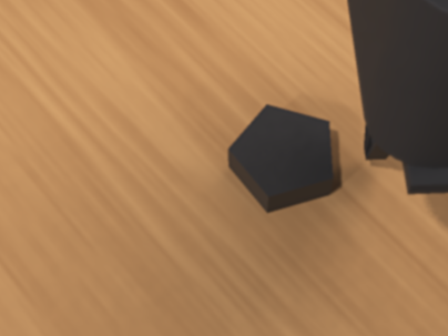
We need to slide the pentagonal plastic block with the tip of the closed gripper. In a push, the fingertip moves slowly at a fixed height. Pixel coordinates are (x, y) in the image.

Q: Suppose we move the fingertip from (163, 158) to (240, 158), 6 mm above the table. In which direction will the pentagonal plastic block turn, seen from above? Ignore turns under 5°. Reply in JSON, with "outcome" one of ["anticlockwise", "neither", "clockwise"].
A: {"outcome": "neither"}
